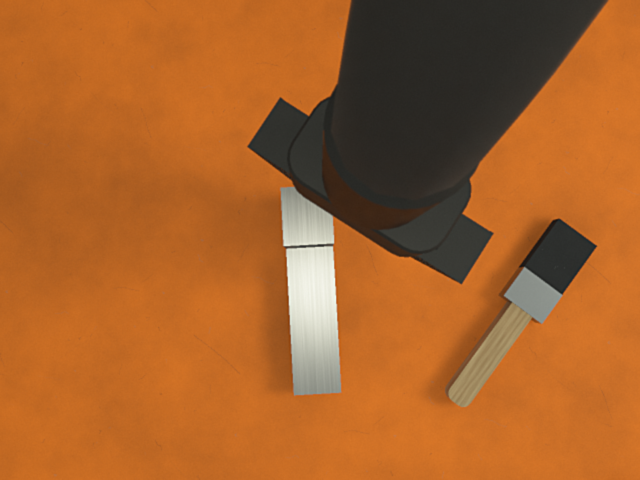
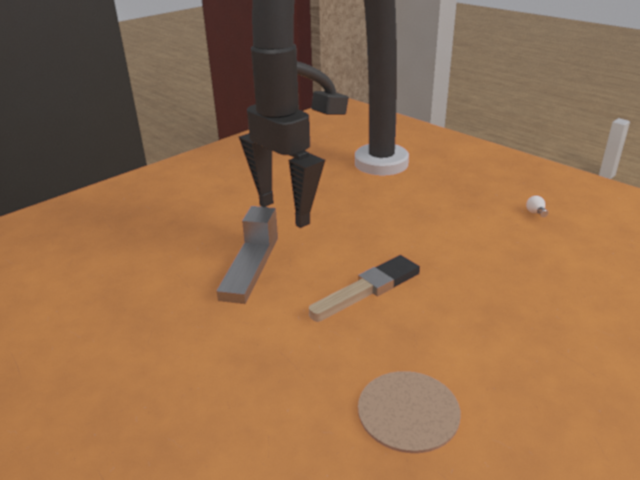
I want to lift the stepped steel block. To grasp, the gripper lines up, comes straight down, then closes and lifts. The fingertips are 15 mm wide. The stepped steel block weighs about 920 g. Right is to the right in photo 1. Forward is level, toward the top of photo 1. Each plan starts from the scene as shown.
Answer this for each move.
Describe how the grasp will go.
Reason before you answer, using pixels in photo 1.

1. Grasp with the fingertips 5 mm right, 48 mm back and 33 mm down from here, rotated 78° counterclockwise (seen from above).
Open fingertips: [331, 314] and [392, 251]
Their height above the table: 18 mm
Way in: clear.
Between the pads: nothing. They close 3 mm short of it.
Answer: The fingers miss it, and close on air.

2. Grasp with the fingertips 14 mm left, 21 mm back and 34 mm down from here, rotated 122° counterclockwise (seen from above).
Open fingertips: [334, 290] and [335, 203]
Their height above the table: 17 mm
Way in: a finger hits the stepped steel block at [330, 185].
Answer: A finger hits the stepped steel block on the way in.
